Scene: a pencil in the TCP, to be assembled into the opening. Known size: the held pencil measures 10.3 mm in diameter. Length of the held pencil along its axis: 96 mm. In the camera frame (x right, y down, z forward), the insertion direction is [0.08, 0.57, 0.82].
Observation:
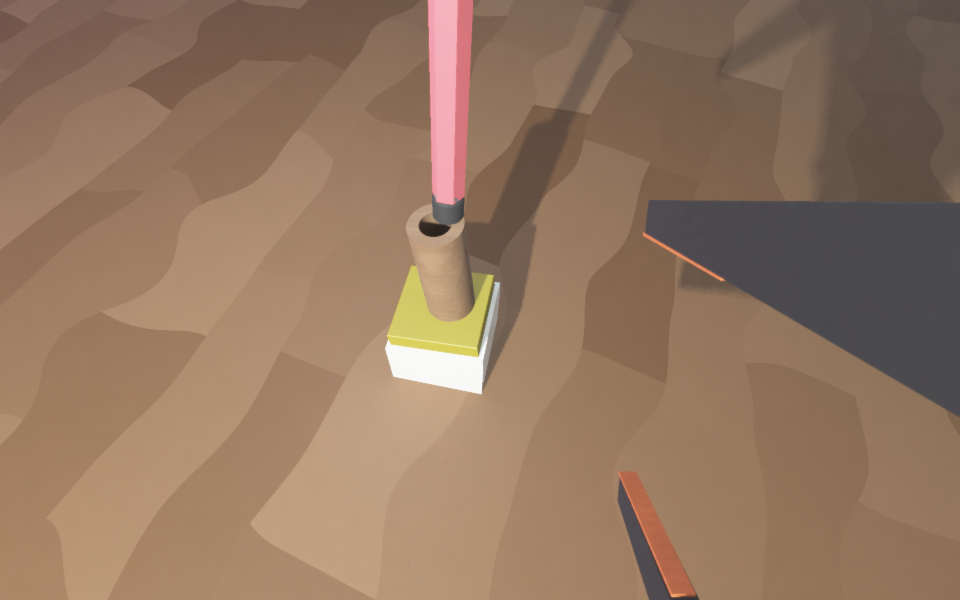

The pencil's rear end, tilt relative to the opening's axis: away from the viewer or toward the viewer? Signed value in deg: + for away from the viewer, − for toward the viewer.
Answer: +1
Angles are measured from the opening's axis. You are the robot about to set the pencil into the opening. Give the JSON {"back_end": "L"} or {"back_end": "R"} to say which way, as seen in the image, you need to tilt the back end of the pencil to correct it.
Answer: {"back_end": "L"}
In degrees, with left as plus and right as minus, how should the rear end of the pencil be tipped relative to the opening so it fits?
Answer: +8°
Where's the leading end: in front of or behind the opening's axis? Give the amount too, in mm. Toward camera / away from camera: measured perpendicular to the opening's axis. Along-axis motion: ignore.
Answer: 0 mm
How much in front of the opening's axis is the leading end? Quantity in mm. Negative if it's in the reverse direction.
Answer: 0
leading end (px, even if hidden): (448, 216)
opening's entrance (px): (435, 224)
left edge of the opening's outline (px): (418, 227)
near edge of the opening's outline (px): (437, 236)
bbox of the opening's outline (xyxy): [418, 212, 451, 237]
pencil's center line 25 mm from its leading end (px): (448, 153)
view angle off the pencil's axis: 46°
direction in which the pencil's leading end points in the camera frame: [-0.05, 0.60, 0.80]
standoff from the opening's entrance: 2 mm
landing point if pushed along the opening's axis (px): (449, 221)
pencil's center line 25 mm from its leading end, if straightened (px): (437, 155)
